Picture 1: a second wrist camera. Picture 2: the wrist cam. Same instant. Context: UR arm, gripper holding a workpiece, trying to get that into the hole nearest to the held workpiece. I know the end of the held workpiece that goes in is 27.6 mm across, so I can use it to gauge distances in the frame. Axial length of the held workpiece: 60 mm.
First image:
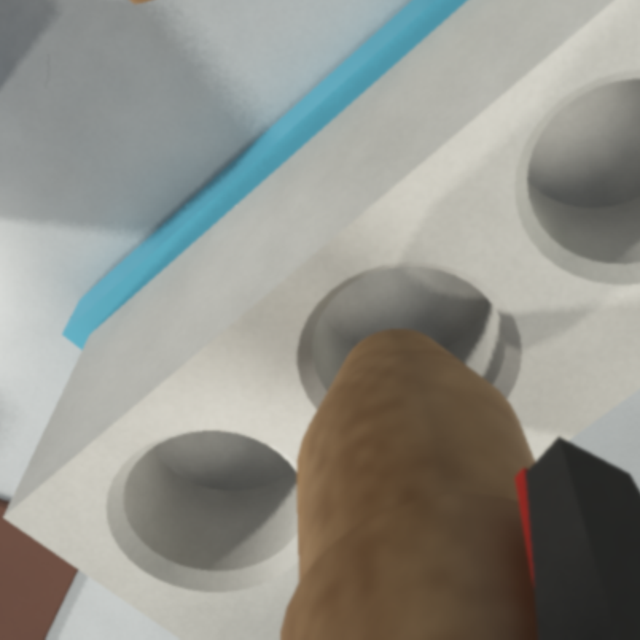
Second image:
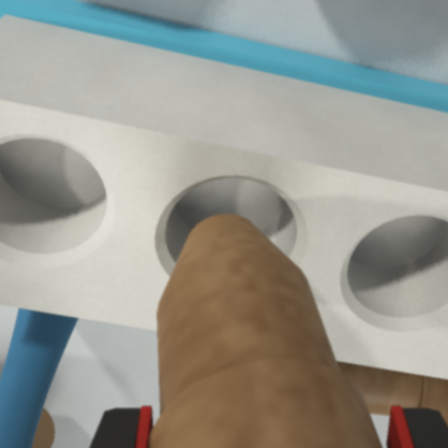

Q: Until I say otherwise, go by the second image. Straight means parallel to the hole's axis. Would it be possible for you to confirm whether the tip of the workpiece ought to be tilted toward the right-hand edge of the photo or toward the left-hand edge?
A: It ought to be tilted toward the right-hand edge.

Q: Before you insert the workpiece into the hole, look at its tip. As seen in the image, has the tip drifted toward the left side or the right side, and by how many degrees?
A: The left side, 7 degrees

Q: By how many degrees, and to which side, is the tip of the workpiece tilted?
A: 7° to the left

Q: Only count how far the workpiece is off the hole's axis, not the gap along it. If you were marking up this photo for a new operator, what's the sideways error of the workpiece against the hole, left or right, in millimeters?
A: Left, 1.8 mm

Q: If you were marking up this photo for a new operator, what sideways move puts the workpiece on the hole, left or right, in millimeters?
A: Right, 1.8 mm

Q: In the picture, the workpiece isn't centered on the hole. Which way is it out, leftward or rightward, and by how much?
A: Leftward, 1.8 mm

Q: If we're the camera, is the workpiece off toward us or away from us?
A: toward us

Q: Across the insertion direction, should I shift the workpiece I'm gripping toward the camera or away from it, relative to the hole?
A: I should shift it away from the camera.

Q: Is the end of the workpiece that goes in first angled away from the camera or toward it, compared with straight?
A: toward

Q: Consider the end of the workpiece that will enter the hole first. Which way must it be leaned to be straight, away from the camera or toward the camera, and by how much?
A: Away from the camera, 2°

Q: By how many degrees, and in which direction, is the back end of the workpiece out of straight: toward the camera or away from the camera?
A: 2°, away from the camera
